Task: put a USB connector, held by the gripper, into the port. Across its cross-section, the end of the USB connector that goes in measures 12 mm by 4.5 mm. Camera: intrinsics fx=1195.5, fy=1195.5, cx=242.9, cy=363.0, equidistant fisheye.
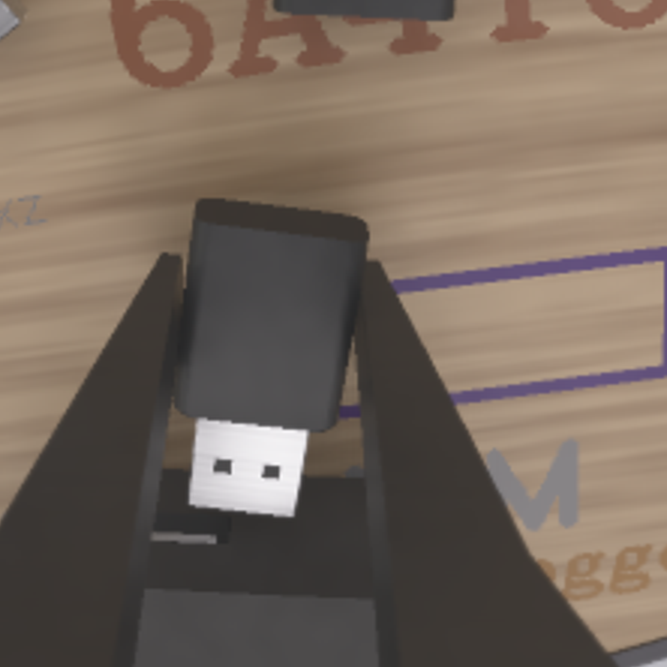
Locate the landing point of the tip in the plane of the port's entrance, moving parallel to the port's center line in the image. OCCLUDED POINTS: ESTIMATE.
(240, 528)
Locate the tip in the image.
(241, 501)
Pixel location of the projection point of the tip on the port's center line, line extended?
(175, 499)
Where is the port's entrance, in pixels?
(175, 527)
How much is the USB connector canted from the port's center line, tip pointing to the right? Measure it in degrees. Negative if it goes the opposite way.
-5
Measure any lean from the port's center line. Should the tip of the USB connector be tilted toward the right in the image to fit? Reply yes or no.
yes
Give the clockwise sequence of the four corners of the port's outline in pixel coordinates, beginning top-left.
(122, 509), (231, 515), (229, 544), (116, 538)
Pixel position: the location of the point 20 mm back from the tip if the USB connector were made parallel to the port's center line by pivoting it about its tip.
(248, 347)
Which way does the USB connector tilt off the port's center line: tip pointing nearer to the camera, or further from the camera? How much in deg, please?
5° nearer
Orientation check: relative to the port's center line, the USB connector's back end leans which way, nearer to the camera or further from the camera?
further
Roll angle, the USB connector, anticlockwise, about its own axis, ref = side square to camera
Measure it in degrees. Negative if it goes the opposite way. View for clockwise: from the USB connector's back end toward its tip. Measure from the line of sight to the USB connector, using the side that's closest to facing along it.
3
